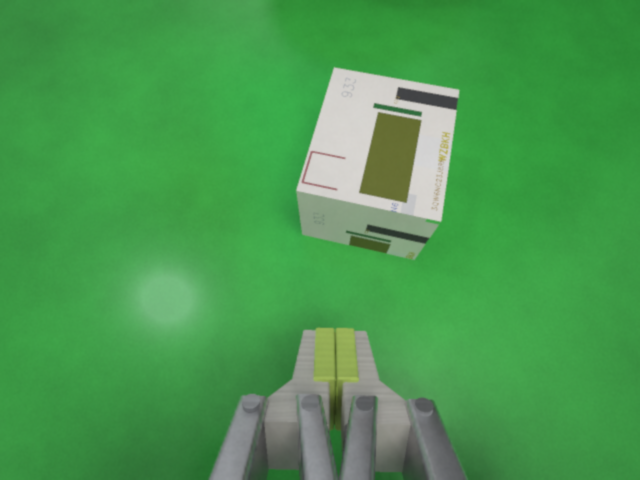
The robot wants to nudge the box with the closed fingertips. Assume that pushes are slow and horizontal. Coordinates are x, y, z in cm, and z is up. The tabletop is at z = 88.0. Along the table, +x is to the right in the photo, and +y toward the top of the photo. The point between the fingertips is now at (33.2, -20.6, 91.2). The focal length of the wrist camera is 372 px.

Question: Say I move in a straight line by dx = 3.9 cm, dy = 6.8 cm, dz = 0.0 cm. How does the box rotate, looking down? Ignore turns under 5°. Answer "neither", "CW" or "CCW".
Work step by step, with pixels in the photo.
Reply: The push goes from (334, 352) to (426, 181).
In the photo, it goes mostly up.
The center of mass is at (375, 167). Projected to the push's height, it's at (378, 153).
The push's line passes right of the center of mass.
Pushing up, right of the center of mass, turns it counterclockwise.
Answer: CCW

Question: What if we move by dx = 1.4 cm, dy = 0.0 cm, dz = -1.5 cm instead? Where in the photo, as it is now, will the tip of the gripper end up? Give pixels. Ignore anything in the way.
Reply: (368, 357)

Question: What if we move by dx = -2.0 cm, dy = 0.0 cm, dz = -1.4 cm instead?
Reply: (280, 356)

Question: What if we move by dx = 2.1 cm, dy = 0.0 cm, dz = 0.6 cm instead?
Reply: (397, 351)

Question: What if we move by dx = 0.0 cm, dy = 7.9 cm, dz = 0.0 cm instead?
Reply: (331, 159)

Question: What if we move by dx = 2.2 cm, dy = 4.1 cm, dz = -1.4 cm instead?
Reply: (383, 253)

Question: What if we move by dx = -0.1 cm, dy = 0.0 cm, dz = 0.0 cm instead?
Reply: (329, 352)

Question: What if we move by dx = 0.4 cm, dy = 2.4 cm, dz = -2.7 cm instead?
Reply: (340, 301)
